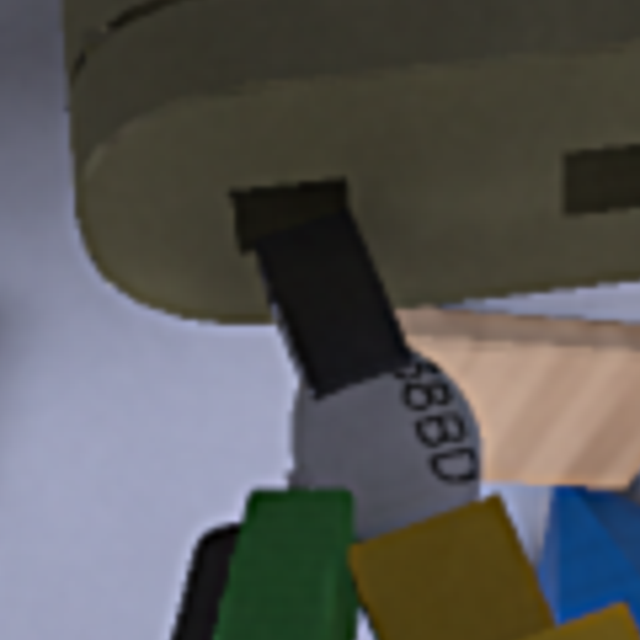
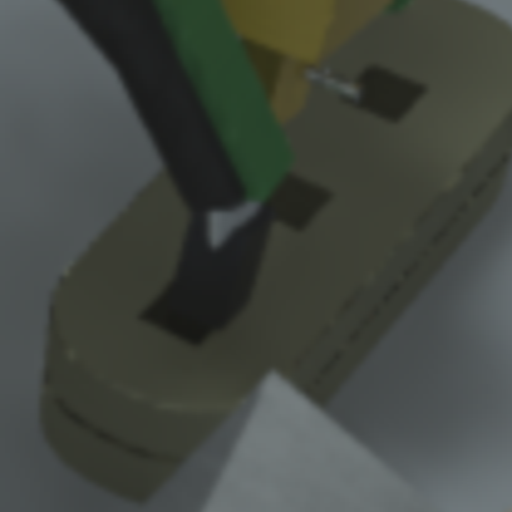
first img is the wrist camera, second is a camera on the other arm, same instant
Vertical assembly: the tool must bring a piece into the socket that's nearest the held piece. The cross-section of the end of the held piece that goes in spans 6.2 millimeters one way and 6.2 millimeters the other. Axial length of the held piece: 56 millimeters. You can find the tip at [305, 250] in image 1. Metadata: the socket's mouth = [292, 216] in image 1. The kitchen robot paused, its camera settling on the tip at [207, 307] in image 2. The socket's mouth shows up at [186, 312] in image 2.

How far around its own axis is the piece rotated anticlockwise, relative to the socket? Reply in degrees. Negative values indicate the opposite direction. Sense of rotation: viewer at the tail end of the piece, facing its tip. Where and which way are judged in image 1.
2

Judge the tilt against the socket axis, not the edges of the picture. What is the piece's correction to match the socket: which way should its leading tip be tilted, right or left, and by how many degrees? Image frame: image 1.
Right, 13 degrees

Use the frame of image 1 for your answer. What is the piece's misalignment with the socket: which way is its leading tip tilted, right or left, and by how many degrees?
Left, 13 degrees

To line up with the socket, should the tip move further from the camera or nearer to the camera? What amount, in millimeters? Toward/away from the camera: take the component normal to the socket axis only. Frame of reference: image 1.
Nearer, 2 mm

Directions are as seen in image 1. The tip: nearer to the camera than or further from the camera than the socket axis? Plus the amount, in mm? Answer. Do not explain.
Further, 2 mm

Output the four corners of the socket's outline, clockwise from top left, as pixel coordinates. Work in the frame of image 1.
[227, 190], [347, 177], [354, 241], [239, 254]

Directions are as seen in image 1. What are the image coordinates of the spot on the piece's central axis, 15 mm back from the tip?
[389, 451]

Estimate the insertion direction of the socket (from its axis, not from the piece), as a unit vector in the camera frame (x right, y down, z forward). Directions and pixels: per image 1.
[-0.16, -0.86, 0.48]

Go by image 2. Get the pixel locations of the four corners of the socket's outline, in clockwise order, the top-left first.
[175, 277], [235, 306], [198, 347], [137, 318]

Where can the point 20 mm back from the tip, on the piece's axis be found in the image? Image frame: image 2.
[258, 126]

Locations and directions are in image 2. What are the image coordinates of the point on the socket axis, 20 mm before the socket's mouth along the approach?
[213, 156]

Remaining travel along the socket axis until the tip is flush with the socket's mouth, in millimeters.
1 mm

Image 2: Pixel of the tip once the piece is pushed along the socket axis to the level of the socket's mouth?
[205, 316]

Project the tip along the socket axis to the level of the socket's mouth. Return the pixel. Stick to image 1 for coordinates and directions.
[303, 232]
